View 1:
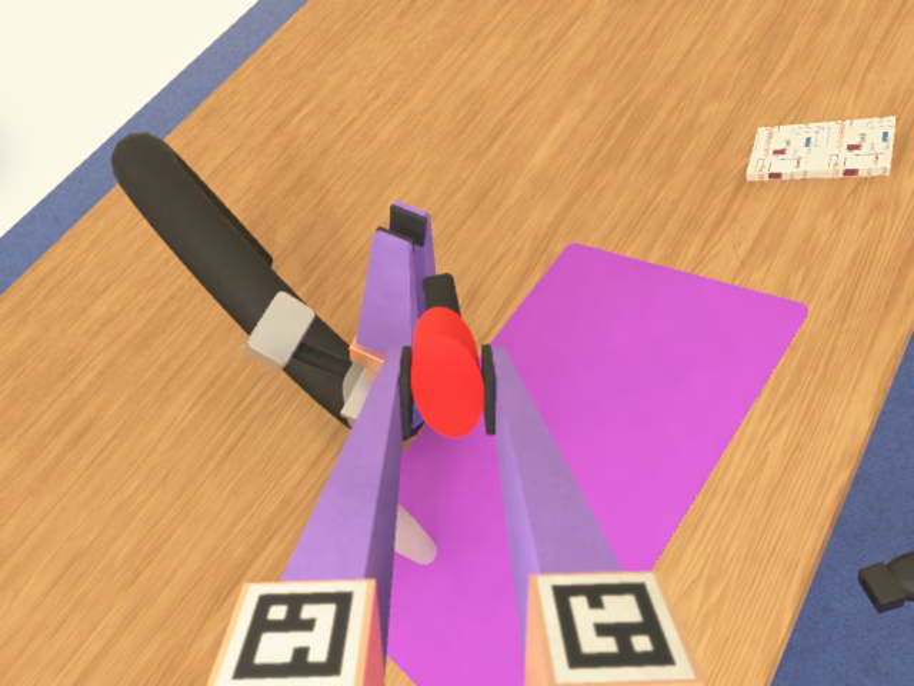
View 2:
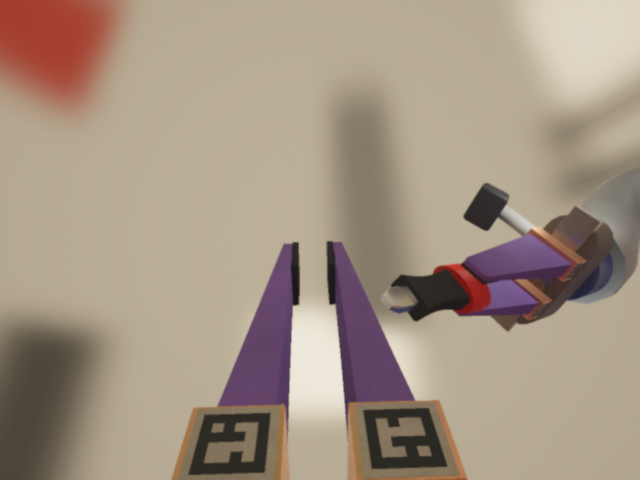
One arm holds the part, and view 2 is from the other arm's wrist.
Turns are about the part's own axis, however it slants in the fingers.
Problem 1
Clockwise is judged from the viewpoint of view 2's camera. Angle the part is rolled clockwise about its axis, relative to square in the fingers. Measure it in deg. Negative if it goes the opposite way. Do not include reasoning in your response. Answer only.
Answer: 10.0

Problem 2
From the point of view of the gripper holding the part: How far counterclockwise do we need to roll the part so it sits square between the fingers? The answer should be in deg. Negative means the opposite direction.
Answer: -10.0

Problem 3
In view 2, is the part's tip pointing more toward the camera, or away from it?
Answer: toward
